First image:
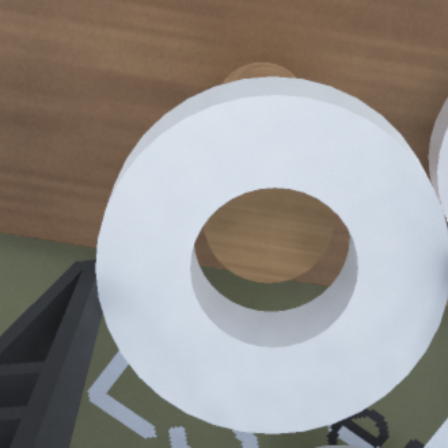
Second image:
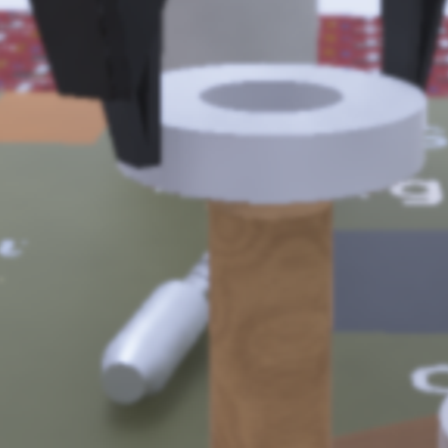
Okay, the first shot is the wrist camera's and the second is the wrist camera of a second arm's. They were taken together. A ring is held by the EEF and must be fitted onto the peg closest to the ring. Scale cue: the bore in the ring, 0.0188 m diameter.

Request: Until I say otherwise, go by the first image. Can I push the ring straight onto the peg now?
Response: Yes. It's lined up and straight, so guide it straight on.
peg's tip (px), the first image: (269, 220)
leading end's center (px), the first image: (271, 237)
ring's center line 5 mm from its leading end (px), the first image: (273, 255)
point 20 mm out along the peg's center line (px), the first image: (274, 293)
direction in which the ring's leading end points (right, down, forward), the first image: [-0.02, -0.13, 0.99]
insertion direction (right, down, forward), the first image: [-0.02, -0.13, 0.99]
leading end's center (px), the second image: (271, 158)
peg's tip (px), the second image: (270, 199)
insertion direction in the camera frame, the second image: [-0.02, 0.97, 0.25]
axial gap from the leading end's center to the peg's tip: 5.6 mm
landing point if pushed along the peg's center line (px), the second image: (271, 198)
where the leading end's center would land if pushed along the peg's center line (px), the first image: (270, 219)
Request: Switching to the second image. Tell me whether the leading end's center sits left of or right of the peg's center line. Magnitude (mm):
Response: right, 0.1 mm
